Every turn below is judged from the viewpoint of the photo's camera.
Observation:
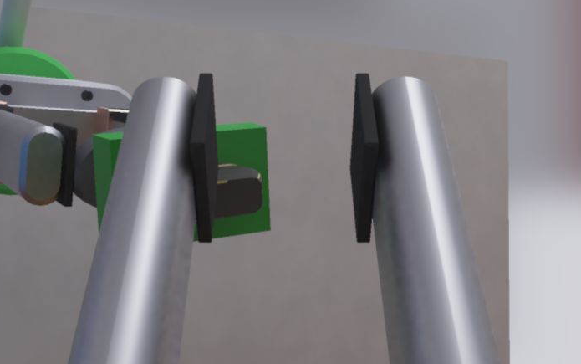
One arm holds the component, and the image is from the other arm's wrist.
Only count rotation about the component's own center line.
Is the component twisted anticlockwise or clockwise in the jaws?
anticlockwise
